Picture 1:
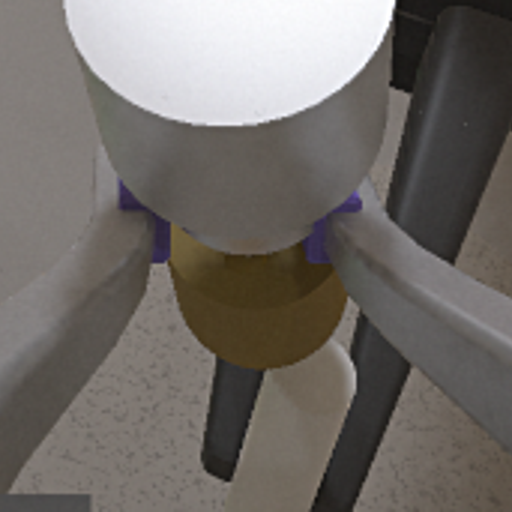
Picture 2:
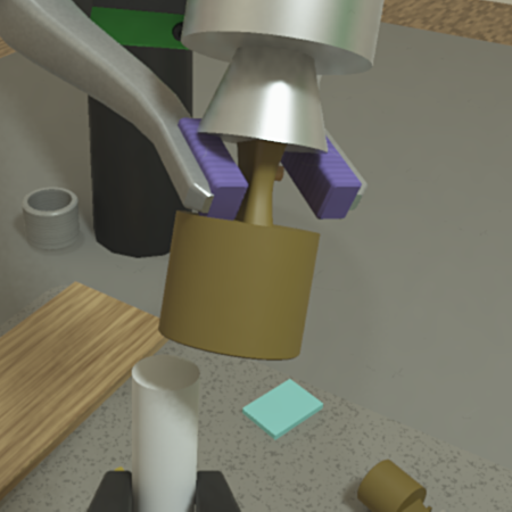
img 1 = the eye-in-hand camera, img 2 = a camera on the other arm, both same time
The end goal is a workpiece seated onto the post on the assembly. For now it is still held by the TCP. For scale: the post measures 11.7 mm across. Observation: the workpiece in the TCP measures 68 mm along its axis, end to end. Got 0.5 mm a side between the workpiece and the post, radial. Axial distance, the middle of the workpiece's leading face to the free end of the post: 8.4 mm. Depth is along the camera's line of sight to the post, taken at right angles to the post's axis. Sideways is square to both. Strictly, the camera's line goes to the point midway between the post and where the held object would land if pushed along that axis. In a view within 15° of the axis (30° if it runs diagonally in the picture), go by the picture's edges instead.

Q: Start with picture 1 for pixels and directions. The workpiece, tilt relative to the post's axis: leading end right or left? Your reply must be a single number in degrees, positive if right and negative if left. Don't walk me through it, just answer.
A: 8
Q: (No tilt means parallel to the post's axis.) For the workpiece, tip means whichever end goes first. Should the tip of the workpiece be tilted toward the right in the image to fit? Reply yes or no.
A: no
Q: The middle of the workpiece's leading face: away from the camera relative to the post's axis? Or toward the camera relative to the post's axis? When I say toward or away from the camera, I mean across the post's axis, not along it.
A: Away
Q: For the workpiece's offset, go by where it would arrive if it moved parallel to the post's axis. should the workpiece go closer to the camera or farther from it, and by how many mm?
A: closer to the camera, 4.0 mm
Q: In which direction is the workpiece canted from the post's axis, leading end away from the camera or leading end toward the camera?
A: Away
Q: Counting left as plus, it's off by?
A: 10.1 mm
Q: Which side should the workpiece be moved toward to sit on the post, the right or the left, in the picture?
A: right
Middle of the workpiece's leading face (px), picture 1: (260, 277)
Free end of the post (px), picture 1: (313, 371)
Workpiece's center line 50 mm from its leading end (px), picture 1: (239, 80)
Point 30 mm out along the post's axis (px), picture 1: (364, 222)
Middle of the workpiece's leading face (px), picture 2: (228, 341)
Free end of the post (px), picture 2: (165, 371)
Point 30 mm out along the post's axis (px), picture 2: (168, 207)
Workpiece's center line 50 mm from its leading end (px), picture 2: (278, 34)
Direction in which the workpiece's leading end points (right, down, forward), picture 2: [-0.15, 0.99, 0.07]
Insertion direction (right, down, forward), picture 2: [-0.01, 0.93, 0.37]
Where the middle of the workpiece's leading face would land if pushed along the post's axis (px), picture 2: (225, 385)
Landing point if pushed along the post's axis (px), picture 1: (249, 316)
